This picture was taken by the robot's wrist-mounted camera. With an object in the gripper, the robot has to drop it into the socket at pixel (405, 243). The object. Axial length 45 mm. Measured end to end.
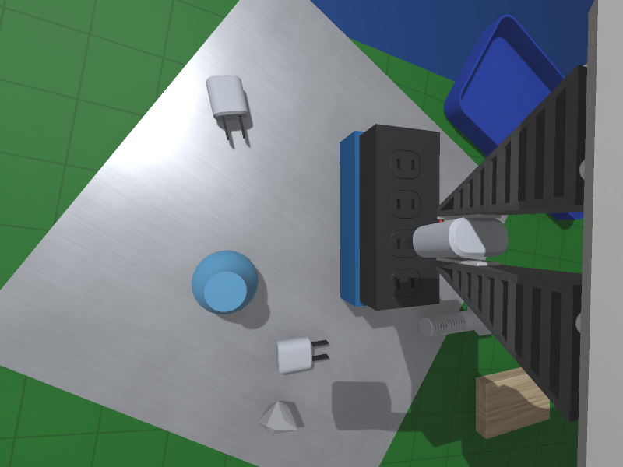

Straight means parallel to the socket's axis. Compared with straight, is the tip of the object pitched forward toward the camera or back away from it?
The tip is pitched back away from the camera.
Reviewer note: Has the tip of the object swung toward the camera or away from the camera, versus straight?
The tip has swung 7.1° away from the camera.
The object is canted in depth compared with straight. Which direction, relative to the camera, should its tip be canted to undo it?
Toward the camera
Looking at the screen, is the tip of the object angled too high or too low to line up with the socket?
Too low
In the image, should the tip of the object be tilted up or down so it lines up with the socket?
up
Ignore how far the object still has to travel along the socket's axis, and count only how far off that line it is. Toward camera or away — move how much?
29 mm away from the camera.
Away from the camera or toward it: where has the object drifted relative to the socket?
Toward it
